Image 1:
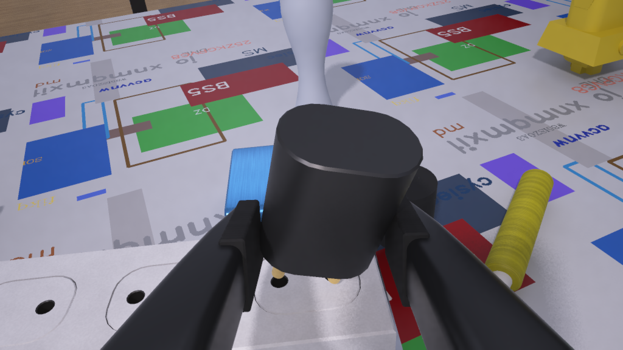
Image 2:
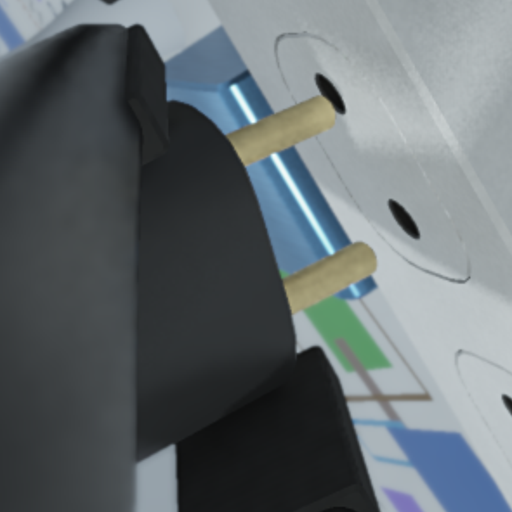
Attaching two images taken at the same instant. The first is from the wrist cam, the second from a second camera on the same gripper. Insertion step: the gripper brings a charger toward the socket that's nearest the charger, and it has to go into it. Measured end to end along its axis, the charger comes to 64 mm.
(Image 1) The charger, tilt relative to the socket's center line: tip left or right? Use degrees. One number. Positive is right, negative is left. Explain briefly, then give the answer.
Tip at [305, 276]
50 mm back along its center line: [338, 177]
If it were straight, that would be at [292, 150]
The difference has a component of 41.2 px right
At about 3.74 px/mm, that's 41.2 / 3.74 = 11.0 mm
Its back end leans asin(11.0 / 50) = 13° that way, so its tip points left
Final answer: -13
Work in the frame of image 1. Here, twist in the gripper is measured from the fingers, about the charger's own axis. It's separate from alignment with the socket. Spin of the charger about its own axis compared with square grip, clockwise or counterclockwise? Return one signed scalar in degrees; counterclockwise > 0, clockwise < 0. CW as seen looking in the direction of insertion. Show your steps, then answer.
Across its tip, its midline runs from [271, 272] to [339, 279]
Square in the fingers, that would run from [271, 273] to [339, 278]
So it's rolled about 1° clockwise
Final answer: -1
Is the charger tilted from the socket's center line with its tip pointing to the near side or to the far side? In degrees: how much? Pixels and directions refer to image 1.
14° to the far side
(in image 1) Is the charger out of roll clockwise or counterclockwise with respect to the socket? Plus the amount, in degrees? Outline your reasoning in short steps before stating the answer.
Across its tip, its midline runs from [271, 272] to [339, 279]
Matched to the socket, that would run from [271, 275] to [339, 277]
So it's rolled about 5° clockwise
Final answer: 5° clockwise
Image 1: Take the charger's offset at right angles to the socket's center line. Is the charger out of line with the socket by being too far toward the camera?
Yes
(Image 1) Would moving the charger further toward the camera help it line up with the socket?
No
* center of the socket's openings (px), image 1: [306, 278]
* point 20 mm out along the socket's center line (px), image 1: [301, 235]
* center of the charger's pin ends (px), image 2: [347, 184]
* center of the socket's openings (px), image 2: [367, 157]
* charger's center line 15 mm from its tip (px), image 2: [248, 230]
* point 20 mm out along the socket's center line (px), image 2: [239, 246]
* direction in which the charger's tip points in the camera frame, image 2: [0.84, -0.34, 0.43]
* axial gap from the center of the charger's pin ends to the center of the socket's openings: 5.3 mm
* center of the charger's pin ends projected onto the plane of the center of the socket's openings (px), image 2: [381, 160]
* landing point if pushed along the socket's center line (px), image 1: [307, 286]
